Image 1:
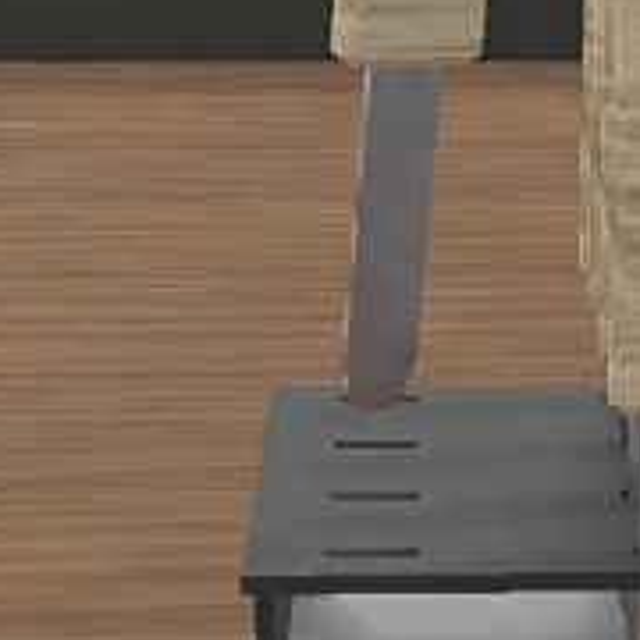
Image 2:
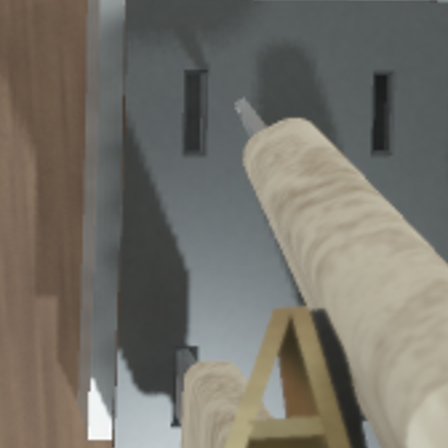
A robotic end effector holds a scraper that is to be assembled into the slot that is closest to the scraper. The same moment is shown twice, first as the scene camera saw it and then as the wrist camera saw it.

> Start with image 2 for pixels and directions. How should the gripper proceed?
Tilt the scraper's rear end 5 deg to the right and 4 deg toward the top of the picture, pivoting on its leading end. Twist it 27 deg clockwise, as seen from its rear end. Shift the scraper 5 mm to the left. Then slide it straight in.

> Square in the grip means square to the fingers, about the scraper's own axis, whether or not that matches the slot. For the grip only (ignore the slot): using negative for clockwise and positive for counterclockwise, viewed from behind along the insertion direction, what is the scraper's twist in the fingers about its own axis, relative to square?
26°

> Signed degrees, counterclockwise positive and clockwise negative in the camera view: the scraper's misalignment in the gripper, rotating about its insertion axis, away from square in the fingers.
26°

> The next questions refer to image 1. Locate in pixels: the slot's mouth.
(372, 552)

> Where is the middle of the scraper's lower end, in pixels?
(374, 408)

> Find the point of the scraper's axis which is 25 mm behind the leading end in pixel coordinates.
(388, 255)

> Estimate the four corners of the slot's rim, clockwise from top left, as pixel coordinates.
(328, 550), (415, 549), (415, 554), (328, 555)

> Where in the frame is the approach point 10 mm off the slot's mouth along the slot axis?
(372, 490)

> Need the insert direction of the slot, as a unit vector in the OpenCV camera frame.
[-0.03, 0.99, 0.14]

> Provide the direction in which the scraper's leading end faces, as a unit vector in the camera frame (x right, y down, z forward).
[-0.12, 0.97, 0.21]

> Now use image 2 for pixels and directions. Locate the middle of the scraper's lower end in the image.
(249, 127)

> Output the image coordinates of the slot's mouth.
(195, 113)

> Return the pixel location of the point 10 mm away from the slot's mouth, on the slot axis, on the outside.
(206, 119)

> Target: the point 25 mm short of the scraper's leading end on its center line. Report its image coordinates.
(271, 160)

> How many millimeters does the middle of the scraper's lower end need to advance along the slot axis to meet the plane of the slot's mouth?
22 mm

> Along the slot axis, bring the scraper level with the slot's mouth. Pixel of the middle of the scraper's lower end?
(221, 114)

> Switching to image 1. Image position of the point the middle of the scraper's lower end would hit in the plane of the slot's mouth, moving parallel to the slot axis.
(372, 544)

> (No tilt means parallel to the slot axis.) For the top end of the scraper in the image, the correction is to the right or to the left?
left
